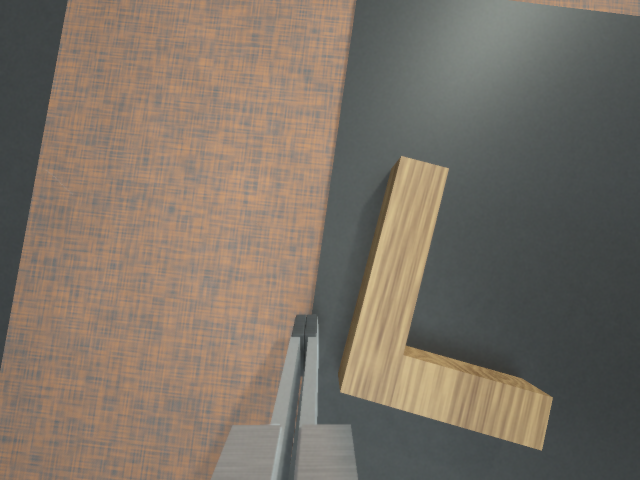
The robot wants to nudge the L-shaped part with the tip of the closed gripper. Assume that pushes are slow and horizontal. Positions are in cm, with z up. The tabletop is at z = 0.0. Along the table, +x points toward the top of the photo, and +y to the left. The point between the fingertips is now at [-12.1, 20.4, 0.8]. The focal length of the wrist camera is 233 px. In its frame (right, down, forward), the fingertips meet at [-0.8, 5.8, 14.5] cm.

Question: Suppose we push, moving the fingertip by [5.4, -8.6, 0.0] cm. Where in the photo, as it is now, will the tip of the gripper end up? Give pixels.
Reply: [443, 245]

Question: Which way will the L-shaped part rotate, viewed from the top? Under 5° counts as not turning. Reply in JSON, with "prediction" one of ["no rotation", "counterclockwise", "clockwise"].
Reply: {"prediction": "clockwise"}
